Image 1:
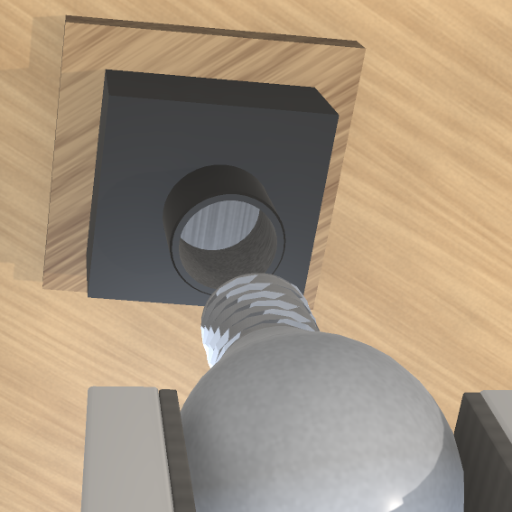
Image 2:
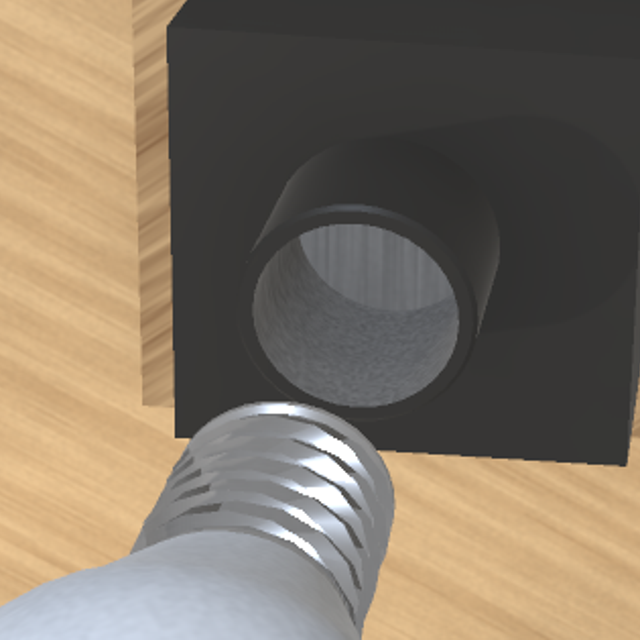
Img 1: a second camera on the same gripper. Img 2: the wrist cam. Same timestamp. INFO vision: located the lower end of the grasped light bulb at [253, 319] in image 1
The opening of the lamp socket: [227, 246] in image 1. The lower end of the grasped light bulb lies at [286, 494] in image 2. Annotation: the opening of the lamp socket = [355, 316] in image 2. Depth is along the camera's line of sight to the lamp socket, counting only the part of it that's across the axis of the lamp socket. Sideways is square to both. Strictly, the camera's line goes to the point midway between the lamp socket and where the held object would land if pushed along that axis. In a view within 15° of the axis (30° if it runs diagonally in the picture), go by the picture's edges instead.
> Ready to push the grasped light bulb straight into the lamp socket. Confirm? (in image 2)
Yes. It's lined up and straight, so push it straight in.
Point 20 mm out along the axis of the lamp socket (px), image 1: [247, 298]
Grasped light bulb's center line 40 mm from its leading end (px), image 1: [316, 490]
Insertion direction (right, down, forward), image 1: [-0.01, -0.37, 0.93]
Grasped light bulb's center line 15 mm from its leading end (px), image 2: [234, 621]
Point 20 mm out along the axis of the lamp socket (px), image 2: [304, 445]
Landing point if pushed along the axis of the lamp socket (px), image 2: [357, 316]
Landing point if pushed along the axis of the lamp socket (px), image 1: [227, 246]
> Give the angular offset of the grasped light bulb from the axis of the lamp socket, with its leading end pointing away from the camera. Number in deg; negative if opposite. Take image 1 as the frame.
0
